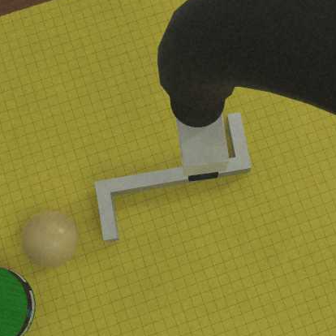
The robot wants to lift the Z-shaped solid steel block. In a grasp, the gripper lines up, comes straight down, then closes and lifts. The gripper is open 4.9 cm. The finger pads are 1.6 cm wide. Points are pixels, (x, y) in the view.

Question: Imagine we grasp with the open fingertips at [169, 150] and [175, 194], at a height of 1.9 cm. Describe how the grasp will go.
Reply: It's held firmly, and lifts cleanly.
